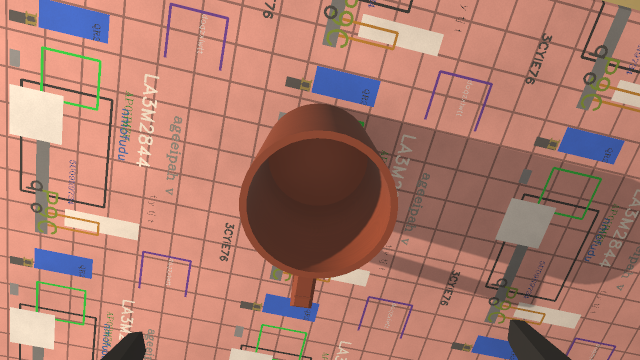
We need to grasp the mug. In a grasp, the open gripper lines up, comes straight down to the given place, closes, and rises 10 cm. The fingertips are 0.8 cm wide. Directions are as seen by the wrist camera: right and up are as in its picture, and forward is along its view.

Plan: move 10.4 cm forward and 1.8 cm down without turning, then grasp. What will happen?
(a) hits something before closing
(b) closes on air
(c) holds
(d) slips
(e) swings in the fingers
c

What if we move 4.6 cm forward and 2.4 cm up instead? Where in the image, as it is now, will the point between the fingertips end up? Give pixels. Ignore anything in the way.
(324, 233)

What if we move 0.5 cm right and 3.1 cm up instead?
(342, 230)

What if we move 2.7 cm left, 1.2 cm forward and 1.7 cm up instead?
(244, 268)
